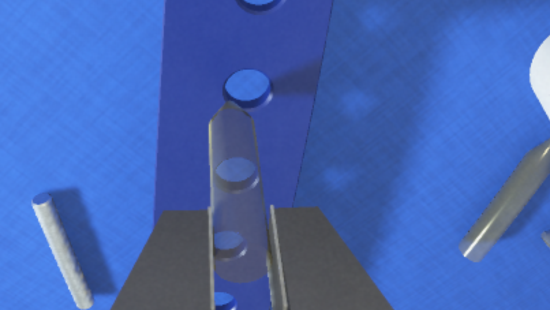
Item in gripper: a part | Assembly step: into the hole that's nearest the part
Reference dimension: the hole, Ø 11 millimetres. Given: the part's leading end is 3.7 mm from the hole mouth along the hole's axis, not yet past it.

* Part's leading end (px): (229, 105)
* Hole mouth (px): (248, 90)
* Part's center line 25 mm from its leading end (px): (235, 171)
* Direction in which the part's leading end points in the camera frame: [-0.01, -0.51, 0.86]
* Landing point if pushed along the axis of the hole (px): (229, 97)
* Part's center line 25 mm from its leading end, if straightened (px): (235, 171)
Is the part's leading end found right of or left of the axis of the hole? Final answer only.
Left
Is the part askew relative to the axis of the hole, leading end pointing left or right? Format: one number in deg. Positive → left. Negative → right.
0.0
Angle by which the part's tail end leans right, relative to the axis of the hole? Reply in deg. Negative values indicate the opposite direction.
0.0
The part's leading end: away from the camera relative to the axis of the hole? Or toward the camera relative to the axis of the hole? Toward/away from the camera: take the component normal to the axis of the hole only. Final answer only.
Away
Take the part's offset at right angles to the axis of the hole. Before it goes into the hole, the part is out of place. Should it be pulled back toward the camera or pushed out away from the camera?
Pulled back
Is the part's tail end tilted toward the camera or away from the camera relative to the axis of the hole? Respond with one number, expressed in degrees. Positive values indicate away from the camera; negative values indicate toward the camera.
-0.1
